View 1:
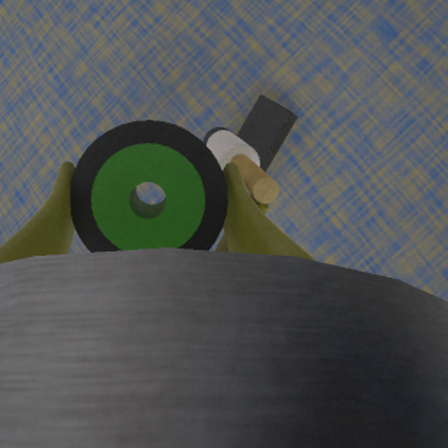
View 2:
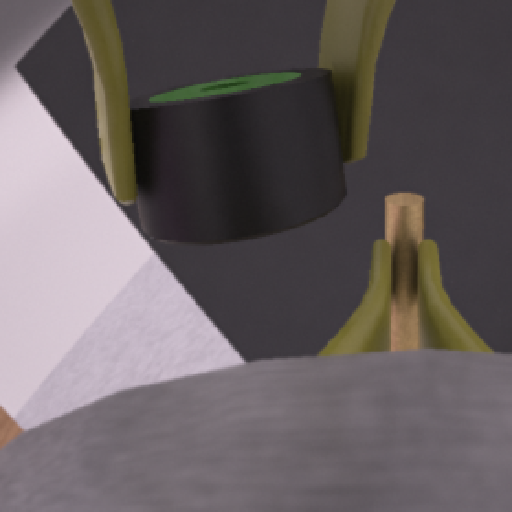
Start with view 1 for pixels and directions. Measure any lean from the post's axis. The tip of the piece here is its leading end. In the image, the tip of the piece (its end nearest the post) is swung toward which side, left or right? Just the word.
right
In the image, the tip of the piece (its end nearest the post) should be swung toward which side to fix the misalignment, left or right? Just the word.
left
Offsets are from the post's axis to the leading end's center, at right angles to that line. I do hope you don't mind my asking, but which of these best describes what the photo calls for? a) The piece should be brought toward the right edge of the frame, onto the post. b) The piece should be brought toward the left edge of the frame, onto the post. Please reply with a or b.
a
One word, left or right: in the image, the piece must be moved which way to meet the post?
right
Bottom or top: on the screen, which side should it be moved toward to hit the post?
bottom
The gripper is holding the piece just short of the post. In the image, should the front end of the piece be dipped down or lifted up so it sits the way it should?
up
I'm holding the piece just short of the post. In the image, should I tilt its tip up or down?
Up
